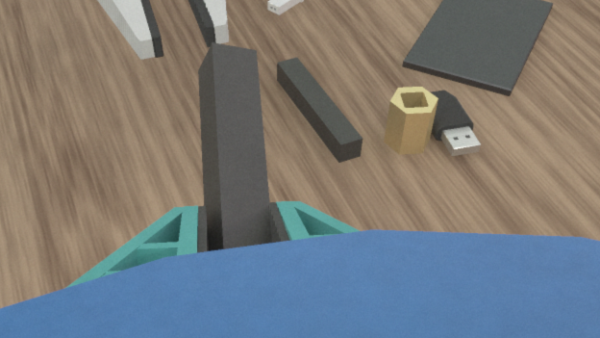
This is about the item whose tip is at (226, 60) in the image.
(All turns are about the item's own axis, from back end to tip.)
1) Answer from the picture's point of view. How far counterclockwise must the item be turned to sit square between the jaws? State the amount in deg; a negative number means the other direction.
19.4
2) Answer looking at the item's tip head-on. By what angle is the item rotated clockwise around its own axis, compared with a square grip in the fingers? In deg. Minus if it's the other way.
-19.4
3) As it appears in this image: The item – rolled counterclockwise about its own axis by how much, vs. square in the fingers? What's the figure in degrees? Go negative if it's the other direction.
-19.4
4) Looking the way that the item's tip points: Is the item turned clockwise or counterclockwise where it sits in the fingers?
clockwise
